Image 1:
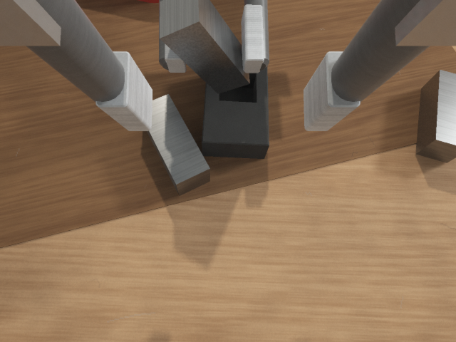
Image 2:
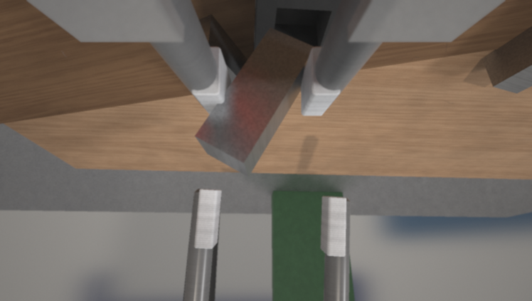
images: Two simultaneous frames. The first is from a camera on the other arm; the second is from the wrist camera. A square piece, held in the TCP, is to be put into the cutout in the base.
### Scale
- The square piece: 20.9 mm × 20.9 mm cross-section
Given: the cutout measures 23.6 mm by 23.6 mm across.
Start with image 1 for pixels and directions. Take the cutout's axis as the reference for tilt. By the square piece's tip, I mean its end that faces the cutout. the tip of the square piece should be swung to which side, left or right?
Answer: left
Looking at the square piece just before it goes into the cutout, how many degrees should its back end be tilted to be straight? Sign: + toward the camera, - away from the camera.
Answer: -9.9°
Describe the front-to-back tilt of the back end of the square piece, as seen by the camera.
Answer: Leaning toward the camera
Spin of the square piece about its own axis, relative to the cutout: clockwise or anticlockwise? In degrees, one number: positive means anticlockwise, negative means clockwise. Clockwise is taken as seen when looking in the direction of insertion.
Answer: 3.8
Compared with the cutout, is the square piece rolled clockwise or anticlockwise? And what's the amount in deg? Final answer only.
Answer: Anticlockwise, 3.8°
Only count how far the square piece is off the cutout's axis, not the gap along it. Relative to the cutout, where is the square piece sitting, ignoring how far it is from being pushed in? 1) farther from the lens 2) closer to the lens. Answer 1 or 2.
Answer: 2
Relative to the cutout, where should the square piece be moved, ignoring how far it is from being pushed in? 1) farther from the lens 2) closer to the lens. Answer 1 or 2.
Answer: 1
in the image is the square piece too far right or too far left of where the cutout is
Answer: too far left
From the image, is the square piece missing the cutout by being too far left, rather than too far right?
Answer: Yes
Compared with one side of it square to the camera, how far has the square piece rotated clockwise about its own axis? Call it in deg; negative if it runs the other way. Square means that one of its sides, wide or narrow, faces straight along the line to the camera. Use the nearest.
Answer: 30.6
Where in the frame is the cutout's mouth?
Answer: [238, 86]
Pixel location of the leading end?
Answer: [232, 73]
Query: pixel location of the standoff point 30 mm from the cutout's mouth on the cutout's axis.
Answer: [242, 52]
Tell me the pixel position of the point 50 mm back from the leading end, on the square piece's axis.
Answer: [185, 19]
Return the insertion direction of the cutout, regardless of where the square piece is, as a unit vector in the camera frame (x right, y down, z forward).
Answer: [-0.05, 0.38, 0.92]
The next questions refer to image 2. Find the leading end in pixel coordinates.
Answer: [290, 53]
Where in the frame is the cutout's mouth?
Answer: [299, 31]
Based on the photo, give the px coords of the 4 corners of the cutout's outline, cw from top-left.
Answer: [276, 7], [331, 10], [318, 51], [272, 48]
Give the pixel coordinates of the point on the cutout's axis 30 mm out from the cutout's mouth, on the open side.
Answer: [303, 84]
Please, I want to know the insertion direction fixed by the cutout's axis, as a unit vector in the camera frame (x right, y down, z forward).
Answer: [0.00, -0.92, 0.40]
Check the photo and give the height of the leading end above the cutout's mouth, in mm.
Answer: 13 mm
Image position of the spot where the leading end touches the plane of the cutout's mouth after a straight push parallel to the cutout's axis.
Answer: [289, 32]
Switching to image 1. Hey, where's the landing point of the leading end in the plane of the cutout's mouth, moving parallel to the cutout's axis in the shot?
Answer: [231, 86]
